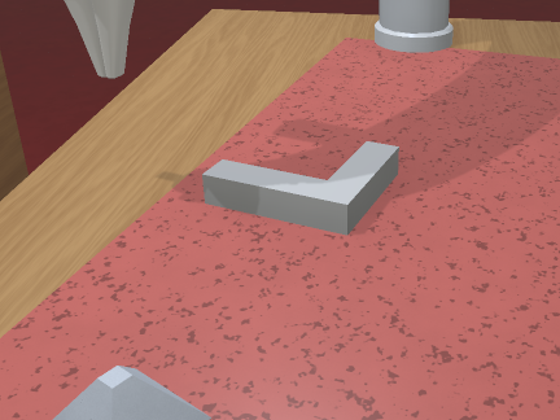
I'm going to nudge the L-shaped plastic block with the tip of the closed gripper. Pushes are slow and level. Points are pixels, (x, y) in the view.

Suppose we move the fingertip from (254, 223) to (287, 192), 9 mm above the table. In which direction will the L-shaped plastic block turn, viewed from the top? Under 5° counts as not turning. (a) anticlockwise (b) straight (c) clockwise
c
